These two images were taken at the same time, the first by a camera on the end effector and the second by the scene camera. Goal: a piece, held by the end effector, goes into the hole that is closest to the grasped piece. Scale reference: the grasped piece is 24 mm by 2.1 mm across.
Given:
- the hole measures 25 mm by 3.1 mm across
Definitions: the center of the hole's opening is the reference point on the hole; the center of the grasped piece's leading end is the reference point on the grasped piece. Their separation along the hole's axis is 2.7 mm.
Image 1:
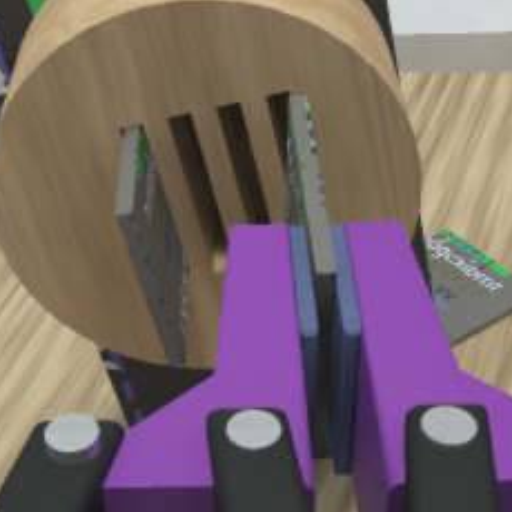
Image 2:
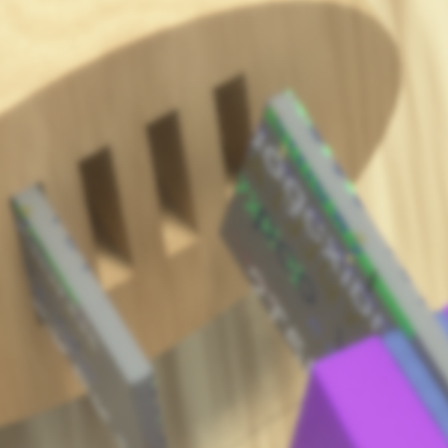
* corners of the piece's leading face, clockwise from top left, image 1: (288, 95), (306, 94), (299, 245), (284, 245)
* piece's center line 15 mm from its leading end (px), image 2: (344, 307)
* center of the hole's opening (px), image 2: (238, 148)
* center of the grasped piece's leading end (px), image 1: (294, 174)
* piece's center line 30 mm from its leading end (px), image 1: (319, 341)
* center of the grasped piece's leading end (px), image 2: (251, 161)
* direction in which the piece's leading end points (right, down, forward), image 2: [-0.52, -0.79, 0.33]
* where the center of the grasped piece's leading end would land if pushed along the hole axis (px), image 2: (235, 137)
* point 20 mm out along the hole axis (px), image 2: (359, 332)
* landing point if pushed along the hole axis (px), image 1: (293, 163)
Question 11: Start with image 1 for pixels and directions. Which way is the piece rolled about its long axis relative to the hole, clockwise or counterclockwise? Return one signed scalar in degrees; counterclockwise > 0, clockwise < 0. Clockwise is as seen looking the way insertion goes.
-12
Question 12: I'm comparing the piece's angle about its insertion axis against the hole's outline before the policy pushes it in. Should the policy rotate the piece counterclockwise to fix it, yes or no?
Yes.
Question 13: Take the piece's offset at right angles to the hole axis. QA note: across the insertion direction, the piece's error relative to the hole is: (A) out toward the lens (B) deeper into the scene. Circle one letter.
A
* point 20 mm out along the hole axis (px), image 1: (307, 266)
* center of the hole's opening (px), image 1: (296, 176)
